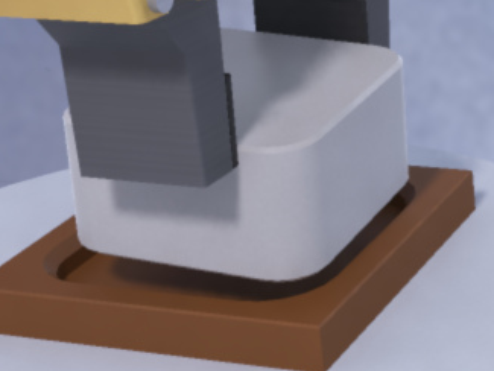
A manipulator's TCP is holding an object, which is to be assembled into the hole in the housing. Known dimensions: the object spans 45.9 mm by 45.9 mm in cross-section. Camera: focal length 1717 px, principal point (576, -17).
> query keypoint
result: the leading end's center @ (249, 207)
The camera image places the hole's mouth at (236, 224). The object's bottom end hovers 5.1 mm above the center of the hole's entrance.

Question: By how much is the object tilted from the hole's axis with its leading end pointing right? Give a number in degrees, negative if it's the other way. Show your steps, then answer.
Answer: Leading end at (249, 207)
20 mm back along its center line: (240, 102)
If it were straight, that would be at (237, 100)
The difference has a component of 2.5 px right
At about 5.96 px/mm, that's 2.5 / 5.96 = 0.4 mm
Its top leans asin(0.4 / 20) = 1° that way, so its leading end points left
So: -1

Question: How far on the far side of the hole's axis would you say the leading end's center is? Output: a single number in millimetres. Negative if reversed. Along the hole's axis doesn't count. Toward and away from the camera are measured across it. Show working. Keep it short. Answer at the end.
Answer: Leading end at (249, 207), hole at (236, 224)
Gap along the axis ≈ 5.1 mm
Pushed straight in, it lands at (252, 234)
Its miss has a component of 12.4 px to the near side
Scale that way ≈ 2.23 px/mm
Offset = 12.4 / 2.23 = 5.6 mm
So: -5.6

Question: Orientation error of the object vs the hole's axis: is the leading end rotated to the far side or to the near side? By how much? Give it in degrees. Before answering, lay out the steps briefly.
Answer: If it were straight, the object would be seen about 68° from end-on
It's seen about 64° from end-on
Its top leans 68 - 64 = 4° to the near side, so its leading end points to the far side
So: 4 degrees to the far side

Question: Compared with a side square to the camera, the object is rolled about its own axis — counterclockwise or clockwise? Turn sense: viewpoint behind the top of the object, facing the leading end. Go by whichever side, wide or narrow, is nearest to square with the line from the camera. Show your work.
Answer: Across its leading end, its midline runs from (139, 190) to (364, 225)
Square to the camera, that would run from (118, 221) to (376, 194)
So it's rolled about 31° clockwise
So: Clockwise
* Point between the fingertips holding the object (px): (249, 117)
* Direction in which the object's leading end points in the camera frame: [0.01, 0.94, 0.34]
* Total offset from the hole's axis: 6.1 mm
